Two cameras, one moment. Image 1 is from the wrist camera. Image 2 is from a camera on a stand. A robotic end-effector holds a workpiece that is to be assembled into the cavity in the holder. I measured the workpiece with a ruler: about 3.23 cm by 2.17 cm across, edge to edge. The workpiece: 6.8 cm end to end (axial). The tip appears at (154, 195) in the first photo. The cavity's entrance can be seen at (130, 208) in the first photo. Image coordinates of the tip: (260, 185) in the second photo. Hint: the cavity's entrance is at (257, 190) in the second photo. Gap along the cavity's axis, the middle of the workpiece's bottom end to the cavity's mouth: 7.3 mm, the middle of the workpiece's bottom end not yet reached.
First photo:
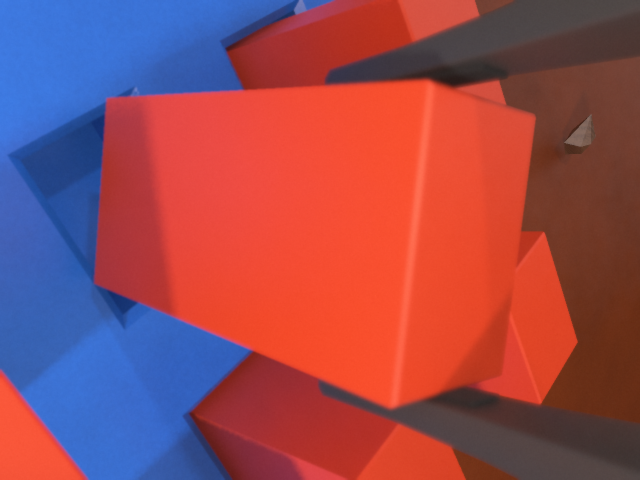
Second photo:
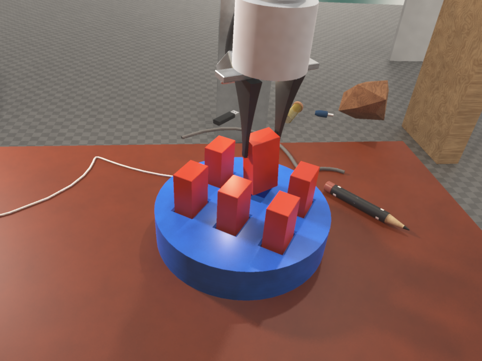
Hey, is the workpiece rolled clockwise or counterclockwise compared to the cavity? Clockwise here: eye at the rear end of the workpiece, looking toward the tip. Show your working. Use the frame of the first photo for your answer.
Across its tip, its midline runs from (148, 278) to (161, 110)
Matched to the cavity, that would run from (190, 262) to (114, 118)
So it's rolled about 34° clockwise
Answer: Clockwise
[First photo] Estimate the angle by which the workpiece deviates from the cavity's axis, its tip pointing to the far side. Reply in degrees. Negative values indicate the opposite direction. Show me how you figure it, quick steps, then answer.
Tip at (154, 195)
50 mm back along its center line: (351, 228)
If it were straight, that would be at (345, 184)
The difference has a component of 5.7 px to the far side
At about 5.44 px/mm, that's 5.7 / 5.44 = 1.0 mm
Its rear end leans asin(1.0 / 50) = 1° that way, so its tip points to the near side
Answer: -1
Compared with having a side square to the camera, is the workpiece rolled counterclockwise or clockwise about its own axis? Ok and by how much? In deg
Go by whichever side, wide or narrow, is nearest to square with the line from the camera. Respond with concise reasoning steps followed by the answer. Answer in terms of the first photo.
Across its tip, its midline runs from (148, 278) to (161, 110)
Square to the camera, that would run from (141, 278) to (168, 111)
So it's rolled about 5° counterclockwise
Answer: 5° counterclockwise
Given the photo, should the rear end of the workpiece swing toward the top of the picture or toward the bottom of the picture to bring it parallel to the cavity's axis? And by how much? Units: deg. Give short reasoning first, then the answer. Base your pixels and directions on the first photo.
Tip at (154, 195)
50 mm back along its center line: (351, 228)
If it were straight, that would be at (345, 184)
The difference has a component of 44.3 px toward the bottom of the picture
At about 7.77 px/mm, that's 44.3 / 7.77 = 5.7 mm
Its rear end leans asin(5.7 / 50) = 7° that way, so its tip points toward the top of the picture
Answer: 7° up
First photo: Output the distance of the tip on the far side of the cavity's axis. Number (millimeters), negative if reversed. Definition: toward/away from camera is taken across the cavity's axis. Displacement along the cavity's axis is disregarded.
1.5
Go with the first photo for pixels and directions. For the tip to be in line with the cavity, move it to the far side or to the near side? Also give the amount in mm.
1.5 mm to the near side
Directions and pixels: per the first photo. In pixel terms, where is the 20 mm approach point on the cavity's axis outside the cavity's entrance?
(183, 206)
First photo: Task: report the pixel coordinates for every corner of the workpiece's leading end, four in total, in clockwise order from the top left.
(107, 101), (208, 118), (195, 276), (95, 280)
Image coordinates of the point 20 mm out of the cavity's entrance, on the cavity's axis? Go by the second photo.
(259, 176)
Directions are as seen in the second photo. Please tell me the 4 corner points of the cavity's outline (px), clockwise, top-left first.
(254, 179), (272, 185), (260, 201), (241, 194)
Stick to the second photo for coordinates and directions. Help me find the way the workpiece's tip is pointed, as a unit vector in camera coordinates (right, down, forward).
[0.02, 0.76, 0.65]
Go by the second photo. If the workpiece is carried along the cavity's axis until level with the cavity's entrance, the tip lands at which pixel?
(259, 190)
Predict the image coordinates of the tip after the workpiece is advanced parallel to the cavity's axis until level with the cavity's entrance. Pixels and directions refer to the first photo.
(136, 196)
